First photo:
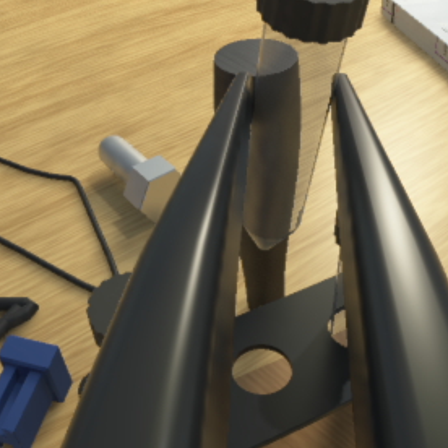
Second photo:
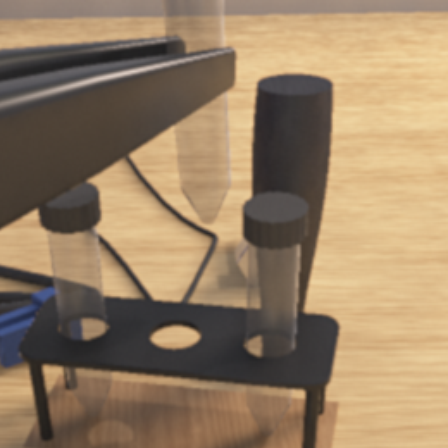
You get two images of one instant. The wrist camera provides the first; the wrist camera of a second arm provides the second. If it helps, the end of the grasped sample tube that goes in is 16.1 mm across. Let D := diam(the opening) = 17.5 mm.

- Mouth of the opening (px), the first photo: (261, 368)
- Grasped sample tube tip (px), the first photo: (264, 243)
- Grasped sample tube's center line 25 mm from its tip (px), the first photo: (274, 187)
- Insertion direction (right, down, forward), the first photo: [-0.10, 0.81, 0.58]
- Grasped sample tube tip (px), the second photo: (208, 221)
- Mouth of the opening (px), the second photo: (175, 334)
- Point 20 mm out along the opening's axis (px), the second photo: (173, 282)
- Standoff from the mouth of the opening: 35 mm
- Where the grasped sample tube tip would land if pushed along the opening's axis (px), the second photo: (209, 312)
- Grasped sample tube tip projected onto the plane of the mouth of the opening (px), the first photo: (264, 320)
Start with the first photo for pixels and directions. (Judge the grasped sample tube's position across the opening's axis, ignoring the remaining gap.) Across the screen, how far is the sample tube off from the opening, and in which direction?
1 mm to the right
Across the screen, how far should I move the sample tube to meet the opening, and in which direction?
1 mm to the left
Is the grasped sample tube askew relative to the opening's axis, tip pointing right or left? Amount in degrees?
5° left
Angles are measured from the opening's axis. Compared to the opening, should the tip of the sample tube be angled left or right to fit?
Right.
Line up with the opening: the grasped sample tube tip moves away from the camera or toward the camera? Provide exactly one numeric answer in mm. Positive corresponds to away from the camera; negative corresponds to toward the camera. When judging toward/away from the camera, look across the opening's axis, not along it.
-18
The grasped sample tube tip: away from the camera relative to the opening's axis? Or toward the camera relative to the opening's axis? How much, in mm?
18 mm away
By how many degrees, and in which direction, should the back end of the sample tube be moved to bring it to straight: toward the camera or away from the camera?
11°, away from the camera
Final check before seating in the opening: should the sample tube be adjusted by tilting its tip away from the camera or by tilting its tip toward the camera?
It should be adjusted by tilting its tip 11° toward the camera.
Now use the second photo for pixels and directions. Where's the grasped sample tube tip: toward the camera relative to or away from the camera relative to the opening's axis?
Away
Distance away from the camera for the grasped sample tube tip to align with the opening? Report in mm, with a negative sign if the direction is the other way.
-13
